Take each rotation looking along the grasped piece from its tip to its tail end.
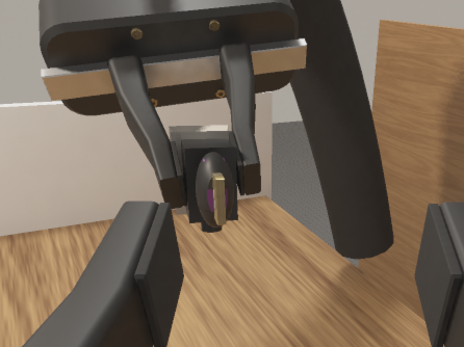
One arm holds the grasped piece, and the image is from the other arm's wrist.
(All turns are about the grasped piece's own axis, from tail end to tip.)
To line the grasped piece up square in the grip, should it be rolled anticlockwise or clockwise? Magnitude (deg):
anticlockwise, 8°
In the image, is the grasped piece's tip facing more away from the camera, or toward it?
toward
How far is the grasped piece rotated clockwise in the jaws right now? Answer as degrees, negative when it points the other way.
8
